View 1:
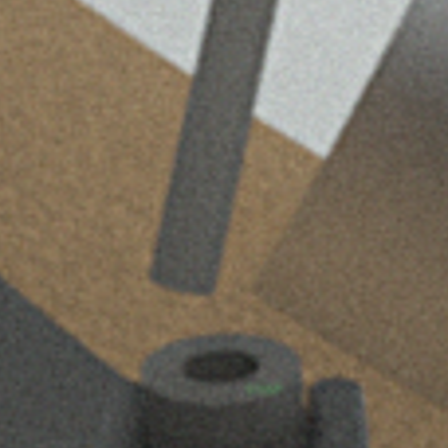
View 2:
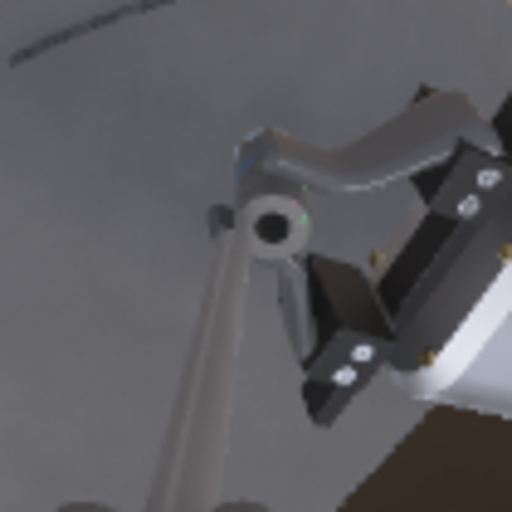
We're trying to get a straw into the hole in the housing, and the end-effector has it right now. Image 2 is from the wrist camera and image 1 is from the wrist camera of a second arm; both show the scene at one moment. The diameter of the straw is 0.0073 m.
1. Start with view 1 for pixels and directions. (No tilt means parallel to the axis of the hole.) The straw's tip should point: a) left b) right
b
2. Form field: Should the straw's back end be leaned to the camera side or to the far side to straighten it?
The back end should be leaned 9.1° to the camera side.
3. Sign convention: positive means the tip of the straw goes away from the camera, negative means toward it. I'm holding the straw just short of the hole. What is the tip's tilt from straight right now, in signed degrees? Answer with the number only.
-9.1
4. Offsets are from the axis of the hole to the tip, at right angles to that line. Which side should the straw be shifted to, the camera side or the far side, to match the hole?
The camera side, 8 mm.
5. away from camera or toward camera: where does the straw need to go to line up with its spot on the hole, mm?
toward camera, 8 mm
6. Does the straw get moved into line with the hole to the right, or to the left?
right
